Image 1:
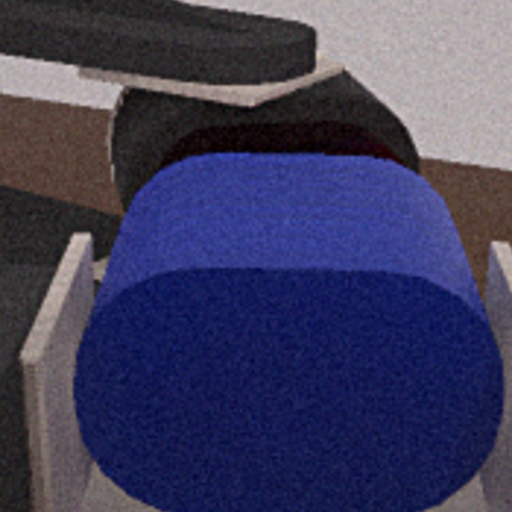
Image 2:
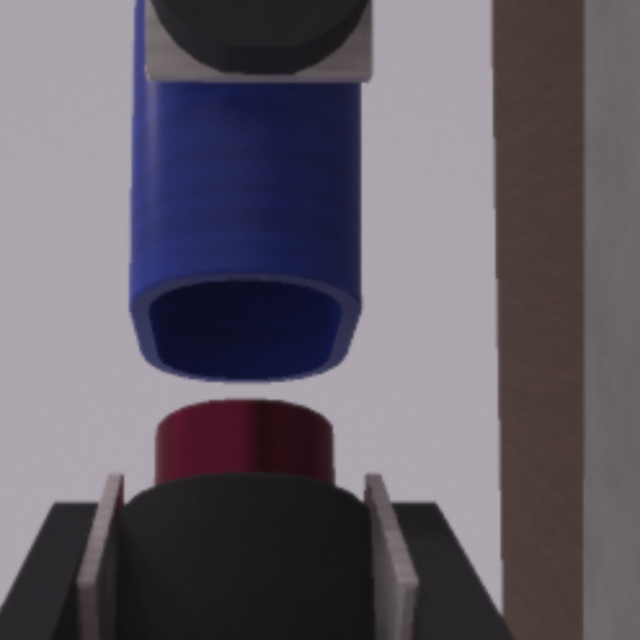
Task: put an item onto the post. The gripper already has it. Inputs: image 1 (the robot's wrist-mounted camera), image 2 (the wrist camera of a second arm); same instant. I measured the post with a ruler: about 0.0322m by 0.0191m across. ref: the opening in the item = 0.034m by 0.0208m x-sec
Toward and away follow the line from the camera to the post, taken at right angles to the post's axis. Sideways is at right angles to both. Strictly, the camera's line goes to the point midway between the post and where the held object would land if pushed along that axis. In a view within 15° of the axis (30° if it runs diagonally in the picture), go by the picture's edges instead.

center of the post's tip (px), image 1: (291, 218)
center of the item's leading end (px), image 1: (288, 261)
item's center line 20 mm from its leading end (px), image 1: (288, 335)
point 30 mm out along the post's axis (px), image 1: (351, 313)
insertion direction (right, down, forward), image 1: [-0.19, -0.43, 0.88]
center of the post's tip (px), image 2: (243, 464)
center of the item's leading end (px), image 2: (244, 336)
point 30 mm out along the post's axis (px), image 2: (243, 237)
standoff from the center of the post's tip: 14.4 mm
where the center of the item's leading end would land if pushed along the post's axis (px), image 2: (245, 452)
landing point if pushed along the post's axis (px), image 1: (264, 220)
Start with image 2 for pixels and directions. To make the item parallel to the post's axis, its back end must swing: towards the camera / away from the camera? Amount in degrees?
12° away
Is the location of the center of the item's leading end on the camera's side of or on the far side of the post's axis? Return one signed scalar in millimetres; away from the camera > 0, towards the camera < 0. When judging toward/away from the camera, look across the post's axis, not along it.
-3.4
